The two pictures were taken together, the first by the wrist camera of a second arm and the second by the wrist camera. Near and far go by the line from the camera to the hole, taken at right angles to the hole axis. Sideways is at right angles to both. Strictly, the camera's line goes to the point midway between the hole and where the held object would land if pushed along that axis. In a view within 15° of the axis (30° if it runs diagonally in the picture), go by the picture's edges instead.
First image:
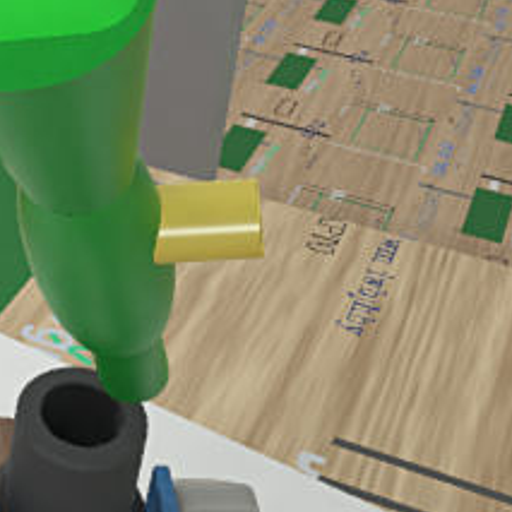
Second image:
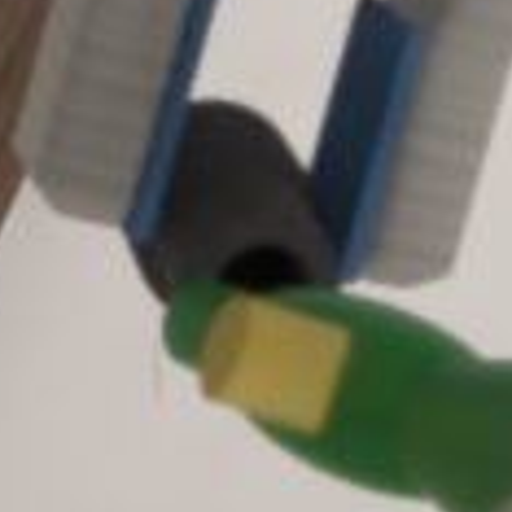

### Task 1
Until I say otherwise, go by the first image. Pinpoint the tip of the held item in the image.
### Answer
[134, 373]
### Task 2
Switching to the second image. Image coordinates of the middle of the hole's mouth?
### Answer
[262, 293]
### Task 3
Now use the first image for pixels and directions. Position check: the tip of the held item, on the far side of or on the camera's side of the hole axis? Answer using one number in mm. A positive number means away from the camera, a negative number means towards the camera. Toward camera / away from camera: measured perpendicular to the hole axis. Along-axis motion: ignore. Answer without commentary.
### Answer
+3.3
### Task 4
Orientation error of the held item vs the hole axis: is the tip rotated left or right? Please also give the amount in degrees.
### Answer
13° right
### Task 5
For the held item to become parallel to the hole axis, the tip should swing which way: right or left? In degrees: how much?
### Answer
13° left
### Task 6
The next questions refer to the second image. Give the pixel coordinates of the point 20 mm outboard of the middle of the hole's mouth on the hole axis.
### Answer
[323, 405]
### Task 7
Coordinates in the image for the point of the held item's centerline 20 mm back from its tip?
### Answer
[357, 388]
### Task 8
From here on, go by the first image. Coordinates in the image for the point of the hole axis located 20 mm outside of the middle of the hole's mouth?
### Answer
[111, 243]
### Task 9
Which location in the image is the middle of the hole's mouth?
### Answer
[82, 414]
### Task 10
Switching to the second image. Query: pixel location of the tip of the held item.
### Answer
[198, 323]
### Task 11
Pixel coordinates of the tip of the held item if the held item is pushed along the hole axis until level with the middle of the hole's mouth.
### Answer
[191, 309]
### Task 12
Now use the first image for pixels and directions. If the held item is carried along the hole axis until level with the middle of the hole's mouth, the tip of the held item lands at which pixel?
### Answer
[130, 394]
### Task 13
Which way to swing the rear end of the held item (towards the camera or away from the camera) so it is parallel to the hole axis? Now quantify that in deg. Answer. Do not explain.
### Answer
17° away
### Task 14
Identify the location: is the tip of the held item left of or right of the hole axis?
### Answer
Right
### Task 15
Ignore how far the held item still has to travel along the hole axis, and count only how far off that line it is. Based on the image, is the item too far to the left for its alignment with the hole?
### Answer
No
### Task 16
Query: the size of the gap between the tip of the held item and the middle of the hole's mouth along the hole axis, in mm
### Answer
2.6
